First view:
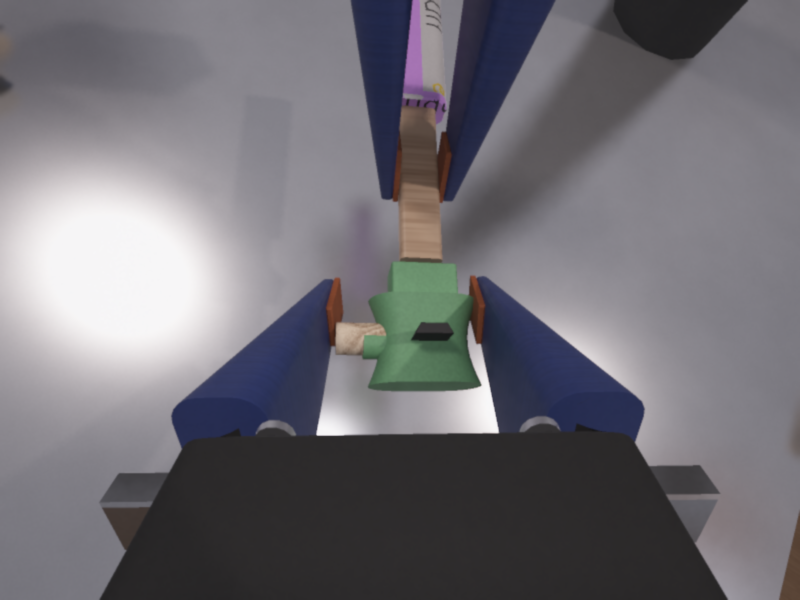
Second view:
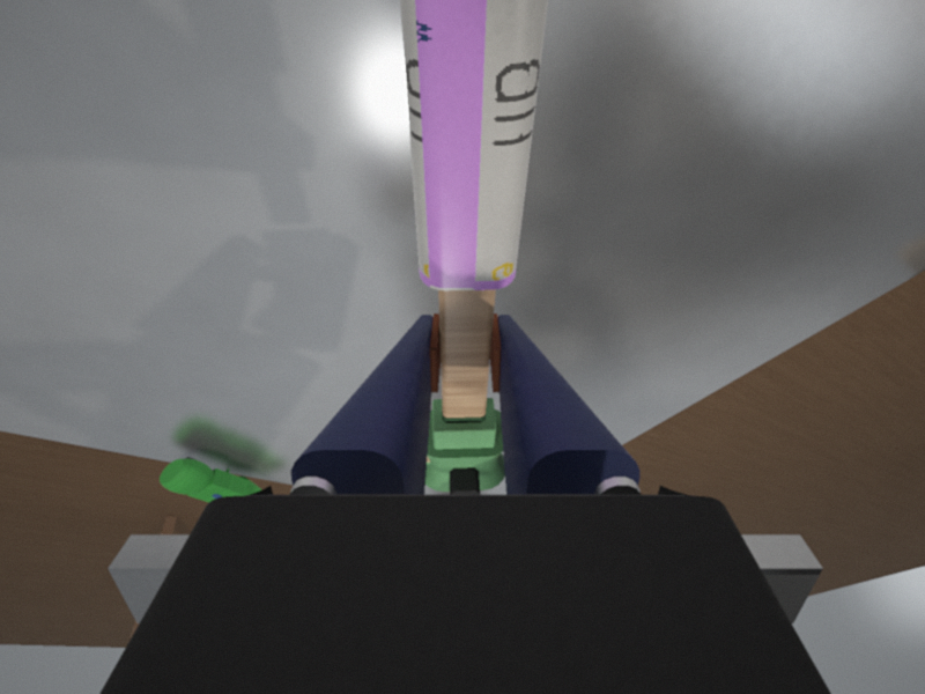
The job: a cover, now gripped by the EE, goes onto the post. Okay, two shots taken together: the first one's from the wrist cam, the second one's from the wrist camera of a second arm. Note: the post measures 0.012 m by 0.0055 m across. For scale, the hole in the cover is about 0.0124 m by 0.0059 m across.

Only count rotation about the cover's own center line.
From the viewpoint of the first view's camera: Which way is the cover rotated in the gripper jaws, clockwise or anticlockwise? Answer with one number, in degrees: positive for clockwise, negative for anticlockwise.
+9

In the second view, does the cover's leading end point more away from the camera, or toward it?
Toward

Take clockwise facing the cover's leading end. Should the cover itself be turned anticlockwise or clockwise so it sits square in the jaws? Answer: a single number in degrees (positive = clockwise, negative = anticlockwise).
+9

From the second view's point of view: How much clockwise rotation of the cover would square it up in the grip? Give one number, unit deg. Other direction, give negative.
+9
